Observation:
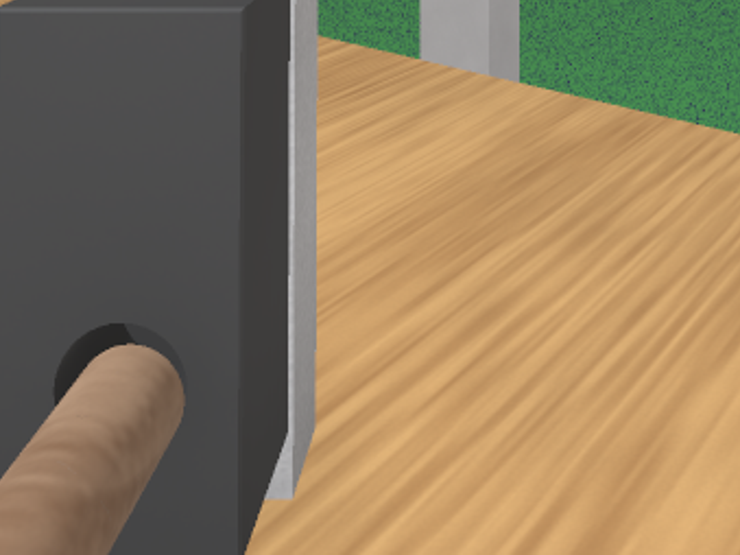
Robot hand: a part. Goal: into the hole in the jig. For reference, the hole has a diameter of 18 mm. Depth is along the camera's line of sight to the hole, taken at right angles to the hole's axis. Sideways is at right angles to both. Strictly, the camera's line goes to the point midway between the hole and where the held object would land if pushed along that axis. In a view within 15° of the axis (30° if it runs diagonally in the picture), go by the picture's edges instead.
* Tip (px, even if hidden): (135, 392)
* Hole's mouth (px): (120, 391)

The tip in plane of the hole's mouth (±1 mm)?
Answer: Yes
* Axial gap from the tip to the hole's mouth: 0.3 mm
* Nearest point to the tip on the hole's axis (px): (119, 392)
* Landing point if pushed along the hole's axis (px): (136, 391)

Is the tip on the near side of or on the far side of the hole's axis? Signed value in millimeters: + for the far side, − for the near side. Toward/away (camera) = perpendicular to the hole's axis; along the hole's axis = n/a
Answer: -1.1

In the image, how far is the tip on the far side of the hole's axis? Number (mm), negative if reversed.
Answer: -1.1

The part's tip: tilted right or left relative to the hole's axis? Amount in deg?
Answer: Right, 1 degree

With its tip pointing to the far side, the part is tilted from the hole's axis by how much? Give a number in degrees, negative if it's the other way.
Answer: 1
